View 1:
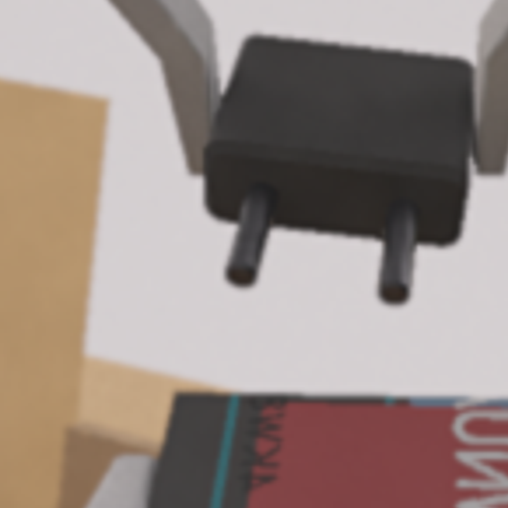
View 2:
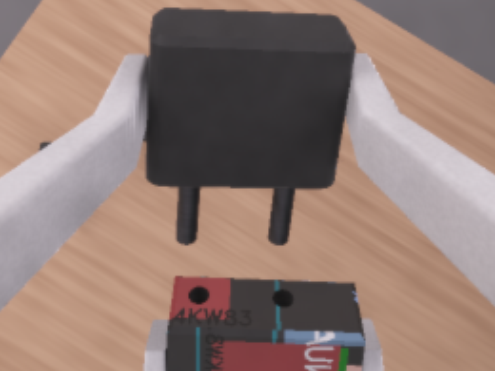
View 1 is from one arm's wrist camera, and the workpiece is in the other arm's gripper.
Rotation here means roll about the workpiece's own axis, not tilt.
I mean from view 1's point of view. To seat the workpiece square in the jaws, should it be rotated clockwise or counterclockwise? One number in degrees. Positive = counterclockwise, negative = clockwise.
4
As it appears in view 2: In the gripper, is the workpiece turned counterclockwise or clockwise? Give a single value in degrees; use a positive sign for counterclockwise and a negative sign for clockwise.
4
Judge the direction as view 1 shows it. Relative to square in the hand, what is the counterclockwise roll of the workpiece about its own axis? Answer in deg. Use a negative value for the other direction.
-4
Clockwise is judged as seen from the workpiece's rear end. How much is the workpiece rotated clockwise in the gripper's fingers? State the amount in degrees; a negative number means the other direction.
-4
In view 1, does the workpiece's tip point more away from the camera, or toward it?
toward
